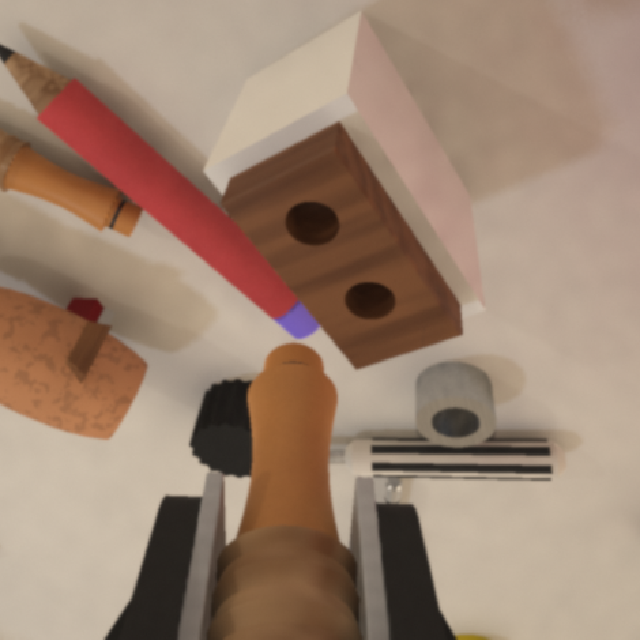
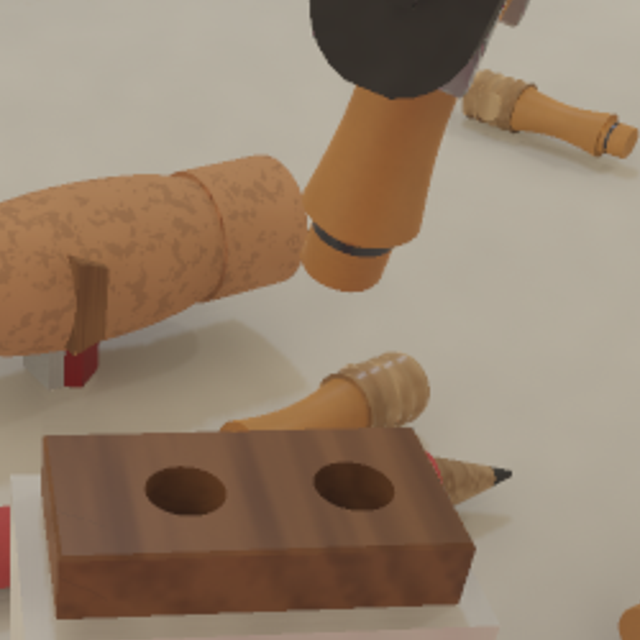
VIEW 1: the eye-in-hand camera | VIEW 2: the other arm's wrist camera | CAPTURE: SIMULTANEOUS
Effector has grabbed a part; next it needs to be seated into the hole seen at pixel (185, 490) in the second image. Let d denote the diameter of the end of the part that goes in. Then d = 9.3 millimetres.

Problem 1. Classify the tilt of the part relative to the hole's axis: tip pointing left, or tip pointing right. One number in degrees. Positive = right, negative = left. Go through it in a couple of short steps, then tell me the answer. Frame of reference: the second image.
Tip at (340, 266)
10 mm back along its center line: (368, 191)
If it were straight, that would be at (356, 181)
The difference has a component of 13.0 px right
At about 9.6 px/mm, that's 13.0 / 9.6 = 1.4 mm
Its rear end leans asin(1.4 / 10) = 8° that way, so its tip points left
Answer: -8

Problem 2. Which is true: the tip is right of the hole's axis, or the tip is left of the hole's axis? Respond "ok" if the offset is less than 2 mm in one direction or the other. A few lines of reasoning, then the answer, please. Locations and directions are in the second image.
Tip at (340, 266), hole at (185, 490)
Gap along the axis ≈ 28.4 mm
Pushed straight in, it lands at (301, 471)
Its miss has a component of 111.9 px right
Scale that way ≈ 8.11 px/mm
Offset = 111.9 / 8.11 = 13.8 mm
Answer: right

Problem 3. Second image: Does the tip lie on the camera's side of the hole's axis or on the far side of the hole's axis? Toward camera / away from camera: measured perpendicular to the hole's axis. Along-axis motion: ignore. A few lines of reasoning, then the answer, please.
The second image: tip at (340, 266), hole at (185, 490)
The first image: tip at (293, 365), hole at (369, 301)
Let g be the gap along the axis, d the offset away from the second image's camera, and s the offset to the right in the second image
s ≈ 13.8 mm
In the second image it looks 26.7 mm out along the axis: 0.8 g + 0.6 d - 0.03 s = 26.7
In the first image it looks -11.0 mm across the axis (right is positive): -0.96 d - 0.28 s = -11.0
Solving: g = 28.3 mm, d = 7.4 mm
Answer: far side

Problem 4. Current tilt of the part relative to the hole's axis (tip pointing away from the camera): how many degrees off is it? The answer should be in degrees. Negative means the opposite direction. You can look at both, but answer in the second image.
9
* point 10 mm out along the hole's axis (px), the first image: (367, 337)
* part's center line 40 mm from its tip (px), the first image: (285, 616)
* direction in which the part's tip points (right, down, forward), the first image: [0.02, -0.45, 0.90]
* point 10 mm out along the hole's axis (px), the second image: (193, 423)
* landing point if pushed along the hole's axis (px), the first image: (314, 252)

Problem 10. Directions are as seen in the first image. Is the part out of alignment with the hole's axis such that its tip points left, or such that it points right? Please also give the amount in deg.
left, 6 degrees

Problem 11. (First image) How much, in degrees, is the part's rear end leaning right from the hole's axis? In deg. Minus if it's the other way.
6

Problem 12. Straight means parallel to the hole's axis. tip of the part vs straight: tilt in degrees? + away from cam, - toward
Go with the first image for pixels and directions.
+11°

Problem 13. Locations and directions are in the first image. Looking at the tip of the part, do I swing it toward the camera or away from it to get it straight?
Toward
